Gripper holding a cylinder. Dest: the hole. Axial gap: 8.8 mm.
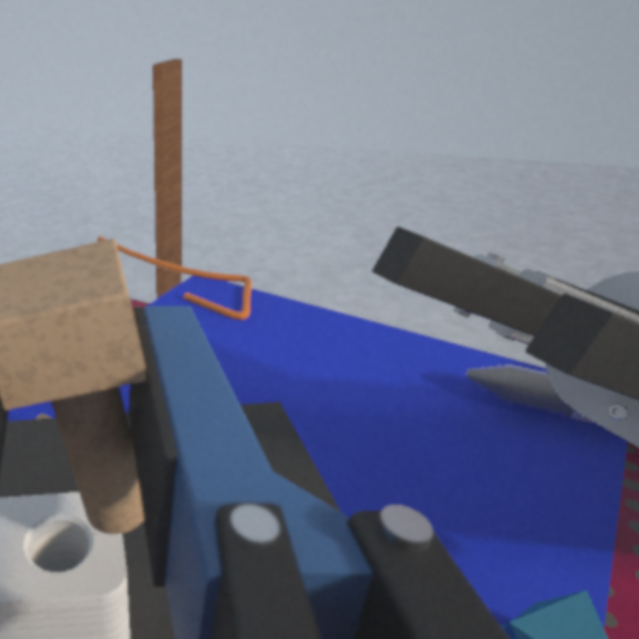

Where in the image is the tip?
(117, 507)
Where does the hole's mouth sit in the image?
(58, 542)
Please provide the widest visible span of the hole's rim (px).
63 px
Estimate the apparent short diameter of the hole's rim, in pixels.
51 px
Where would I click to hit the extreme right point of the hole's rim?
(89, 539)
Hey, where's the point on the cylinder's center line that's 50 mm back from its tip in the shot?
(54, 285)
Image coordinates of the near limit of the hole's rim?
(59, 569)
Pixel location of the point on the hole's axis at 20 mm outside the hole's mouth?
(49, 466)
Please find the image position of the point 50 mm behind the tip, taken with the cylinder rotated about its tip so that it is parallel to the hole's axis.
(104, 278)
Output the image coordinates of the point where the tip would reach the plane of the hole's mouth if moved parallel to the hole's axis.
(119, 540)
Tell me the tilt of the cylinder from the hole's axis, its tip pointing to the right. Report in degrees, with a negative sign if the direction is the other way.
9
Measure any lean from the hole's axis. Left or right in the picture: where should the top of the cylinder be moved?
Right
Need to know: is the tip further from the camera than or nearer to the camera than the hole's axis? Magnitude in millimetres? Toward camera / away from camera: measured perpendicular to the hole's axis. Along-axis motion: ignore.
Nearer, 0.8 mm
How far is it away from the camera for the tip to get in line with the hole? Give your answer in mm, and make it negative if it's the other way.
0.8
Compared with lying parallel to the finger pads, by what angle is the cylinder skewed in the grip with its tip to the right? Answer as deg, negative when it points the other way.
14
